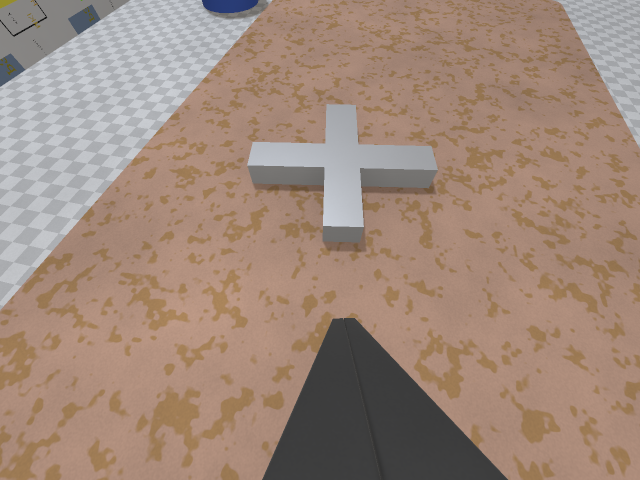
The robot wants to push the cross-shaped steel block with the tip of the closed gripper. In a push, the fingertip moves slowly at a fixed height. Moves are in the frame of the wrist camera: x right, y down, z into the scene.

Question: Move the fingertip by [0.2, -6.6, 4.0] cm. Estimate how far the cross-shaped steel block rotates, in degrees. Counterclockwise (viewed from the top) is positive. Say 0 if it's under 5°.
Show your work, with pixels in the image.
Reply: The push goes from [343, 324] to [340, 173].
In the image, it goes mostly up.
The center of mass is at [341, 165].
The push's line passes through the center of mass.
Pushing up, through the center of mass, slides it with almost no turn.
Answer: 0
